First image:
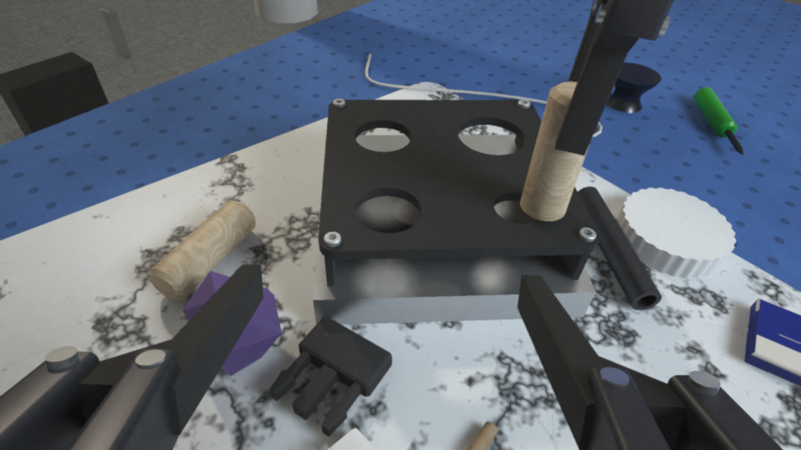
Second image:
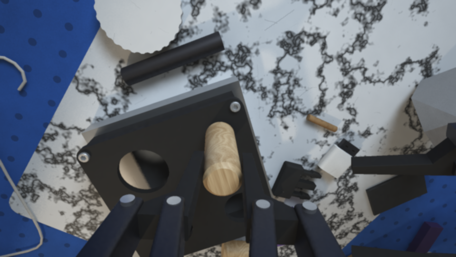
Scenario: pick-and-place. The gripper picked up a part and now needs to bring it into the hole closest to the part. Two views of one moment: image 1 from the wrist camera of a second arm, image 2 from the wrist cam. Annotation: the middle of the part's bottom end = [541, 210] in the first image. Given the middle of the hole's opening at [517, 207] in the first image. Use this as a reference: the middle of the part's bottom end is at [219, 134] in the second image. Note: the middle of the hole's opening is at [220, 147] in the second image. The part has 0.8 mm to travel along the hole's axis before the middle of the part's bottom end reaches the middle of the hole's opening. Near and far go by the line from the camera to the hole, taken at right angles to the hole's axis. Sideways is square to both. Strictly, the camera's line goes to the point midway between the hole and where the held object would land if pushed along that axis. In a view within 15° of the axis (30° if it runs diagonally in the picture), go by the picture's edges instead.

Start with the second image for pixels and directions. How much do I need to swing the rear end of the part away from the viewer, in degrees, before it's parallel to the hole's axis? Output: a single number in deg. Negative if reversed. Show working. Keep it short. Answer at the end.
If it were straight, the part would be seen about 24° from end-on
It's seen about 24° from end-on
Its rear end leans 24 - 24 = 0°
So: 0

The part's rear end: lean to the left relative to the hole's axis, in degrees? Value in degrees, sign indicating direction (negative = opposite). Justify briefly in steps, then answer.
Tip at [219, 134]
50 mm back along its center line: [222, 178]
If it were straight, that would be at [228, 177]
The difference has a component of 5.3 px to the left
At about 2.18 px/mm, that's 5.3 / 2.18 = 2.4 mm
Its rear end leans asin(2.4 / 50) = 3° that way, so its tip points to the right
So: 3

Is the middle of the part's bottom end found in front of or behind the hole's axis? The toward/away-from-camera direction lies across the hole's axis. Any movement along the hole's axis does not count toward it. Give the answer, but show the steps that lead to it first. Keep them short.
The second image: tip at [219, 134], hole at [220, 147]
The first image: tip at [541, 210], hole at [517, 207]
Let g be the gap along the axis, d the offset away from the second image's camera, and s the offset to the right in the second image
s ≈ 1.3 mm
In the second image it looks -8.2 mm out along the axis: 0.45 g + 0.89 d - 0.01 s = -8.2
In the first image it looks 1.4 mm out along the axis: 0.77 g - 0.16 d - 0.62 s = 1.4
Solving: g = 0.9 mm, d = -9.6 mm
So: In front

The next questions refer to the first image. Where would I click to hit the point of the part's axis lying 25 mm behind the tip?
[557, 159]

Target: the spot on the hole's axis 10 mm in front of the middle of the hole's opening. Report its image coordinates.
[522, 189]

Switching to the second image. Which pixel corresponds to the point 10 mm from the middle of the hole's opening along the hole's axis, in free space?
[221, 154]

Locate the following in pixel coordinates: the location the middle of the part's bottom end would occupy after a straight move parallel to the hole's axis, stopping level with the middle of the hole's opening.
[219, 133]

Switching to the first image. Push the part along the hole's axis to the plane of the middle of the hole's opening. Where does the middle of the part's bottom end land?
[541, 211]

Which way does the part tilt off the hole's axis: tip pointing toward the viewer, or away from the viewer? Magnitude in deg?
Toward, 3 deg
